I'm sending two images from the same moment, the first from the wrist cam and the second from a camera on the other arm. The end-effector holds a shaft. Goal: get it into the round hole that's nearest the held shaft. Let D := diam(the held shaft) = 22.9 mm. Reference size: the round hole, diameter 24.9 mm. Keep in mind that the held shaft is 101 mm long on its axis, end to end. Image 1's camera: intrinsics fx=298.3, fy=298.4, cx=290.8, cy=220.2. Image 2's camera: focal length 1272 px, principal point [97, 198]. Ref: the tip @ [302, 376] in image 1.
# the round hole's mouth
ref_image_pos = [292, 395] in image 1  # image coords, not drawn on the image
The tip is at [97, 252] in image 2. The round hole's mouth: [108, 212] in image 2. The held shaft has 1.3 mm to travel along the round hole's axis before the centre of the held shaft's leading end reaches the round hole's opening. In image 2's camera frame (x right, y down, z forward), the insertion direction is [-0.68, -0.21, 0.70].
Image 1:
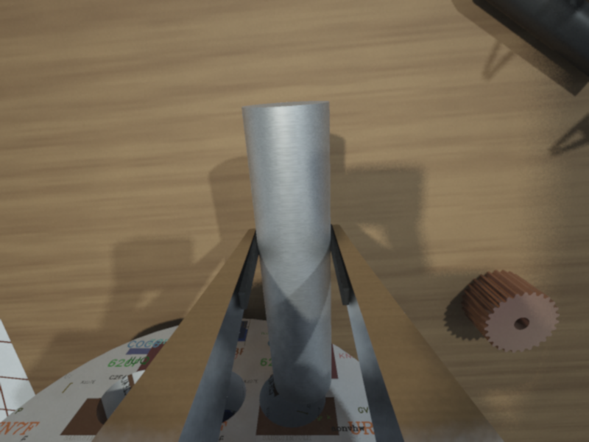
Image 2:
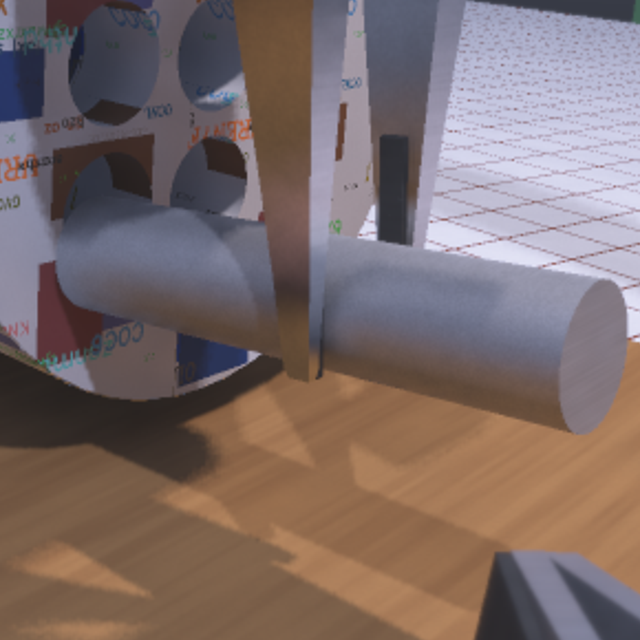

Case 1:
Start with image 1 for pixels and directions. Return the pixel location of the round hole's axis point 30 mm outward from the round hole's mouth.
[290, 329]

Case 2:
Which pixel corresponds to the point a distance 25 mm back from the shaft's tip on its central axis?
[299, 328]

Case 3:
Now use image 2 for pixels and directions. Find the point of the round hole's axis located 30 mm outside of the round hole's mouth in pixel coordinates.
[220, 248]

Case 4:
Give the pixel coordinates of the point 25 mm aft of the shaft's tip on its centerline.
[192, 272]

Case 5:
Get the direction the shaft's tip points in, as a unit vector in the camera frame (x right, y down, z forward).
[-0.71, -0.12, 0.70]

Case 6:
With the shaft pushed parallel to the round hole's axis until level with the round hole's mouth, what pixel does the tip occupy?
[93, 250]

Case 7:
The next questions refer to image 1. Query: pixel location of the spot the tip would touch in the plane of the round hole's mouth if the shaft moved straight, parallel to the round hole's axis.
[302, 379]

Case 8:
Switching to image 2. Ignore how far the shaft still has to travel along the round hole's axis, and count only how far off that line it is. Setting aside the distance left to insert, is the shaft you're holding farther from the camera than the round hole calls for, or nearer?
Nearer

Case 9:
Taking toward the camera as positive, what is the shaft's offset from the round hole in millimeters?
0.8 mm

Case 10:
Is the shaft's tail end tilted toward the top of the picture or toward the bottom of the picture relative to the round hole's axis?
Up

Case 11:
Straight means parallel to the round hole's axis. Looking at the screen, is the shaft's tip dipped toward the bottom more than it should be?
Yes

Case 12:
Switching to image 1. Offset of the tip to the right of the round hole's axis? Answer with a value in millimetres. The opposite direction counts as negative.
4.1

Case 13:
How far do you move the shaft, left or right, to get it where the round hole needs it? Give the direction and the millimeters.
4.1 mm left
